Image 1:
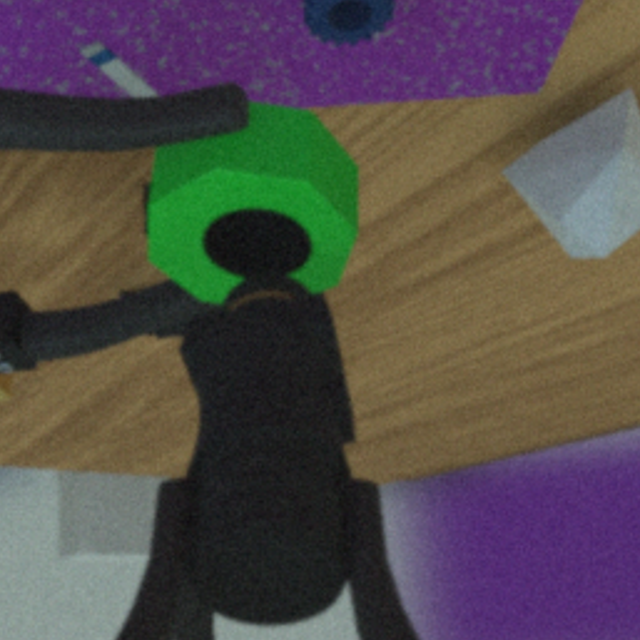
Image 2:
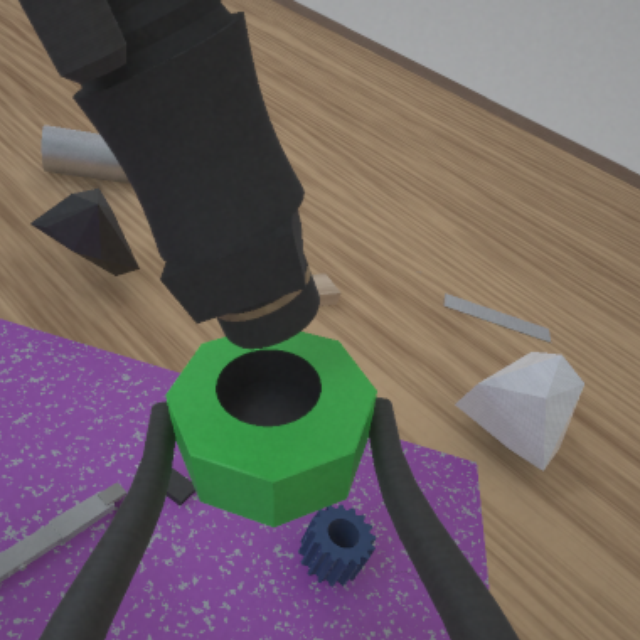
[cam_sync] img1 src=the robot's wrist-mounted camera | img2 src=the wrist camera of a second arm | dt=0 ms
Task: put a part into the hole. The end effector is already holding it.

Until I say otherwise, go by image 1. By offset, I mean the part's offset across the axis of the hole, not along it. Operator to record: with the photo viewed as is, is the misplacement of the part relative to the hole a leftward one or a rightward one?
Rightward
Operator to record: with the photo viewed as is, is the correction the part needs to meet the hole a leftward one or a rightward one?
Leftward
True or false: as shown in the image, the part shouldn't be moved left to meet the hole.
False
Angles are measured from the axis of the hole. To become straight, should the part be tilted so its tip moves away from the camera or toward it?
It should be tilted so its tip moves toward the camera.
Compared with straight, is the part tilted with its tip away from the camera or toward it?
It's tilted with its tip away from the camera.
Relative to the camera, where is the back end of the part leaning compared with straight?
Toward the camera
